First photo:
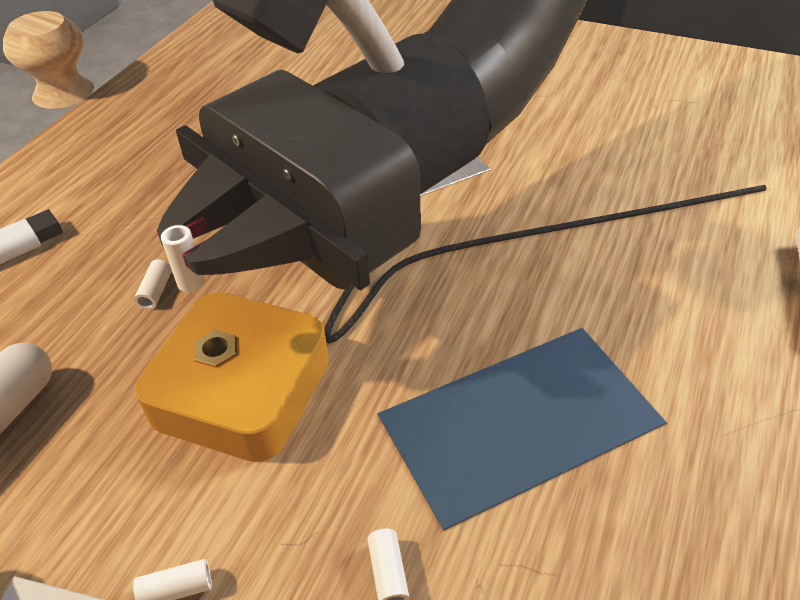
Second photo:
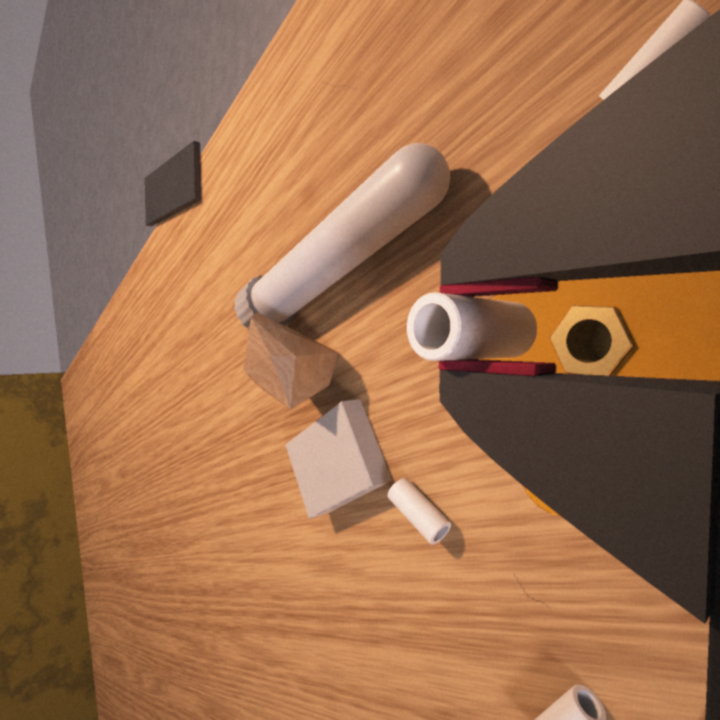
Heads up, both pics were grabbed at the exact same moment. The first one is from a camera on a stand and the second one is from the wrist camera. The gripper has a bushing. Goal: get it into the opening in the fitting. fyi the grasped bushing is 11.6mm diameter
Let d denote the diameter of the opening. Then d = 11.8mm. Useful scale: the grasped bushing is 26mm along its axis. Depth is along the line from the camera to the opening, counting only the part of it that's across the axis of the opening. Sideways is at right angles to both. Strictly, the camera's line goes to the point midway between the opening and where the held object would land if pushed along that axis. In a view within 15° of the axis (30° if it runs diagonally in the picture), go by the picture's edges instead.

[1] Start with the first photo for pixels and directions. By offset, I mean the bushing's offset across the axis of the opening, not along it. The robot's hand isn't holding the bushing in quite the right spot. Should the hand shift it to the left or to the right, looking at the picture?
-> It should shift it to the right.
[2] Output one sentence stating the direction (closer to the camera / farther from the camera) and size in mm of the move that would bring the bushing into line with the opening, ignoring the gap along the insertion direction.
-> Move it 2.1 mm closer to the camera.
